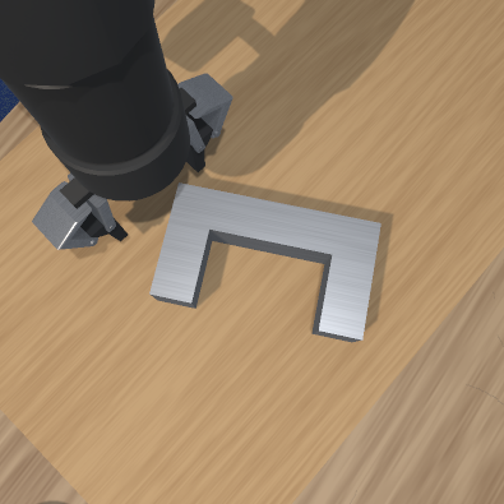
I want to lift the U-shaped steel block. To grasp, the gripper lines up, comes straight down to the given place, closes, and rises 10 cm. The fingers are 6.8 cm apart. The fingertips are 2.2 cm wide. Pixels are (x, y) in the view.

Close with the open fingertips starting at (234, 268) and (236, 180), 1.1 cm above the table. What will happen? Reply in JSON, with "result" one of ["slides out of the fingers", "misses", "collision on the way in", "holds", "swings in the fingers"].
{"result": "swings in the fingers"}
